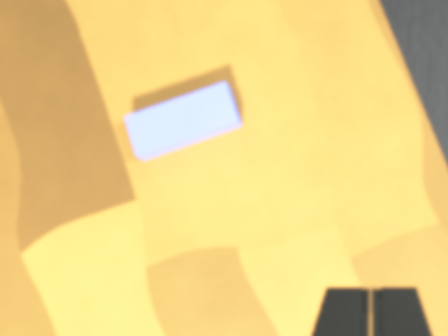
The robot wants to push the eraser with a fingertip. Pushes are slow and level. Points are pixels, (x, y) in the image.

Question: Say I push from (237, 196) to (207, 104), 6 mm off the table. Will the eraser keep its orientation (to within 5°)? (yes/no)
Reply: no
